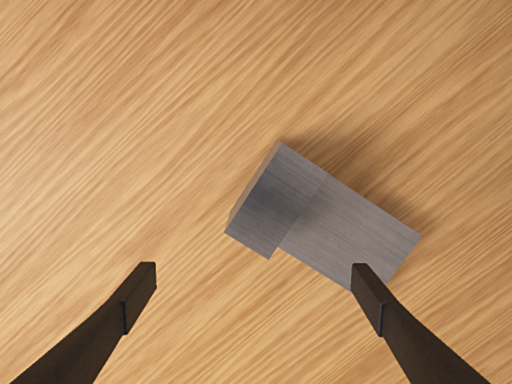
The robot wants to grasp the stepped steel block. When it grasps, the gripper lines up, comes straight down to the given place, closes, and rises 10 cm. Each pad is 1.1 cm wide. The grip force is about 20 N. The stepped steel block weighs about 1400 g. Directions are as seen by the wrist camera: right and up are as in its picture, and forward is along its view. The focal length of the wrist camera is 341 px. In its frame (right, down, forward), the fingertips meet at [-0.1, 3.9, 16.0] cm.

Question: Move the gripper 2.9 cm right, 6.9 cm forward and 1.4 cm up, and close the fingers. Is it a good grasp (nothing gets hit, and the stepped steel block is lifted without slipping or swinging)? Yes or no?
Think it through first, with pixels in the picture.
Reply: Open fingertips: [230, 229] and [365, 230]
Their height above the table: 1.3 cm
Way in: a finger hits the stepped steel block at [368, 242].
Answer: No

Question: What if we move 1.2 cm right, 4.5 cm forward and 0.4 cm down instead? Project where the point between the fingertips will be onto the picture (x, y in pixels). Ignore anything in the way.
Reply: [275, 265]

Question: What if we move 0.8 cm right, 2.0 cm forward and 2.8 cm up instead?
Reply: [269, 213]

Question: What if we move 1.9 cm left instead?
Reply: [212, 276]

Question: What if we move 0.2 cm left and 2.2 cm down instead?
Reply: [249, 322]

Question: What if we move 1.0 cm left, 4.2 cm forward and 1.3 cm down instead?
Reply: [236, 280]

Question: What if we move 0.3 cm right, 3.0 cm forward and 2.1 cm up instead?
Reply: [259, 225]

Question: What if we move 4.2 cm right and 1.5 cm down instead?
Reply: [344, 308]
